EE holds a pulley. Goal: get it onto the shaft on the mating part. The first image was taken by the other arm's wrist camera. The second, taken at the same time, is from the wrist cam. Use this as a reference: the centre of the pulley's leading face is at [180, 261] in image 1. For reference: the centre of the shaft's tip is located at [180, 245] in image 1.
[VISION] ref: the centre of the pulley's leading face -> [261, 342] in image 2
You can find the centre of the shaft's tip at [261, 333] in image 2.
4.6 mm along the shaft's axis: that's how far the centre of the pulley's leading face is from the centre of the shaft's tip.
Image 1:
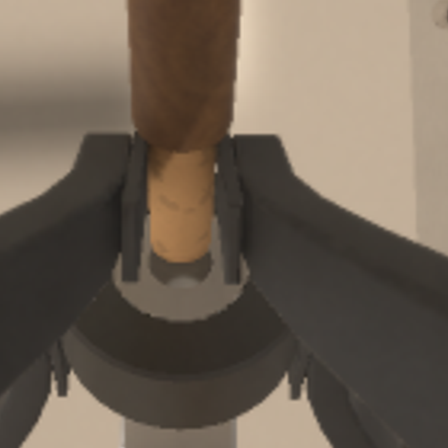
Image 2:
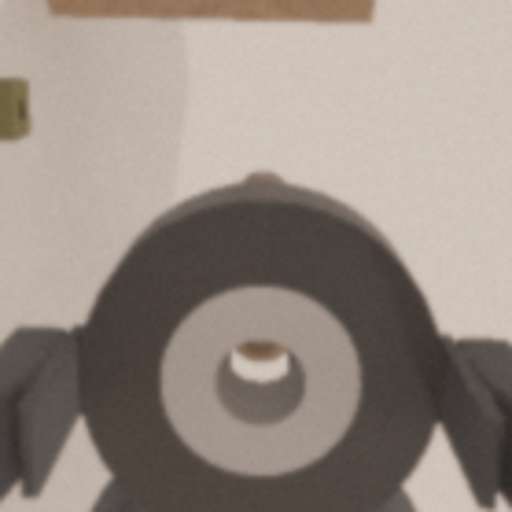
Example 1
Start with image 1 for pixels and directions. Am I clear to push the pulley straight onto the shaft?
Yes. It's lined up and straight, so push it straight on.
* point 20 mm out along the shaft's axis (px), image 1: [179, 311]
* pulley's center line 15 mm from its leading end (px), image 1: [179, 310]
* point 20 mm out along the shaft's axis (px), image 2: [260, 380]
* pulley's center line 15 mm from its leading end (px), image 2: [260, 378]
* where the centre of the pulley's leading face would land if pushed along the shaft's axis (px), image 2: [261, 332]
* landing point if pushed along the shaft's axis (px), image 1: [180, 244]
